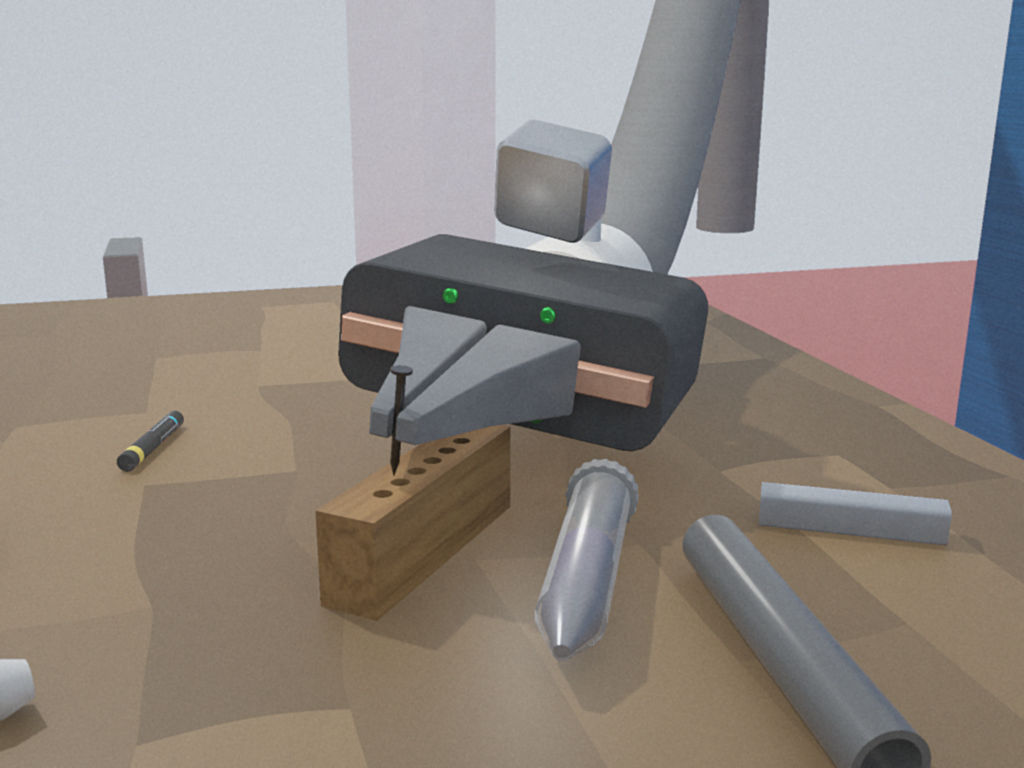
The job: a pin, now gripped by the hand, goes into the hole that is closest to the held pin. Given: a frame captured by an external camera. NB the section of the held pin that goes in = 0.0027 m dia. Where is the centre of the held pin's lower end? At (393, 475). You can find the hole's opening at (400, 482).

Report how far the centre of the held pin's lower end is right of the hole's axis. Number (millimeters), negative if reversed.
-2
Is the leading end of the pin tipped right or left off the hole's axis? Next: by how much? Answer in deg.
Left, 6 degrees
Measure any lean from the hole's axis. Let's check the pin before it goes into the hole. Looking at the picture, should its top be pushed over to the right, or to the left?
Left
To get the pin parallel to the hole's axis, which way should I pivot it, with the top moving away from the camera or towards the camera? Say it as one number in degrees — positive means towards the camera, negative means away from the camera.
-3
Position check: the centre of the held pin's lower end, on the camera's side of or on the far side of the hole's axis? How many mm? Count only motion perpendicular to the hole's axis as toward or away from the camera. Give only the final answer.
Far side, 2 mm
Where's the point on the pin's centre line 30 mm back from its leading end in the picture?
(401, 372)
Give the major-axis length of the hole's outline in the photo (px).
20 px
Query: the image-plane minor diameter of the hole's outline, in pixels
8 px
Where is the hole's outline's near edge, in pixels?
(400, 486)
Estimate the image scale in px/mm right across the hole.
3.7
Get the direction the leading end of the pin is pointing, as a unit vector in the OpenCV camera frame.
[-0.10, 0.94, 0.33]
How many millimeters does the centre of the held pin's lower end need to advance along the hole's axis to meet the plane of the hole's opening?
1 mm
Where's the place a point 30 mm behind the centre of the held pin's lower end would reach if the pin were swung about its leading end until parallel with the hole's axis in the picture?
(390, 371)
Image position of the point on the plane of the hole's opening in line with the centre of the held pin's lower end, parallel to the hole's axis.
(394, 479)
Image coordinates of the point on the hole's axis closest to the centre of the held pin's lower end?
(400, 478)
